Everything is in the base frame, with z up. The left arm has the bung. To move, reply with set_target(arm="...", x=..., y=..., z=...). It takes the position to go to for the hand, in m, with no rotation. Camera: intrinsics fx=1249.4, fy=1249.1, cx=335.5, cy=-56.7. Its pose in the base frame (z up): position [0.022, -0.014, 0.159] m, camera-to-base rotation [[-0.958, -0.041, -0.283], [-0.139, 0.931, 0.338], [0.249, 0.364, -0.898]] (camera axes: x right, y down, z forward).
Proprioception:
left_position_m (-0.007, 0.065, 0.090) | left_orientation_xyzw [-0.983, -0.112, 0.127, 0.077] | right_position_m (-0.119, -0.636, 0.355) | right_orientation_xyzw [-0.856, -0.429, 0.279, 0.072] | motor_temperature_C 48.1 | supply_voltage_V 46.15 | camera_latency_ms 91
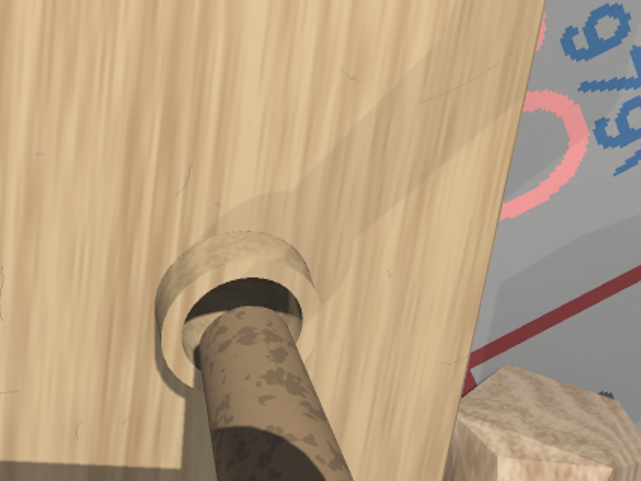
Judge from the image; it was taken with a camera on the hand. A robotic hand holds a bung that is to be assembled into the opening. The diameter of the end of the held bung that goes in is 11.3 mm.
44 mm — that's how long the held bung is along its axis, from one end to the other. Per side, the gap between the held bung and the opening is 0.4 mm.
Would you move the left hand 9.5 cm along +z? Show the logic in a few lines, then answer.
Now at (-0.007, 0.065, 0.090)
Move by (0.000, 0.000, 0.095)
x: -0.007 + 0.000 = -0.007
y: 0.065 + 0.000 = 0.065
z: 0.090 + 0.095 = 0.185
Final answer: set_target(arm="left", x=-0.007, y=0.065, z=0.185)

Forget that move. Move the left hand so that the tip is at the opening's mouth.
set_target(arm="left", x=-0.007, y=0.065, z=0.088)
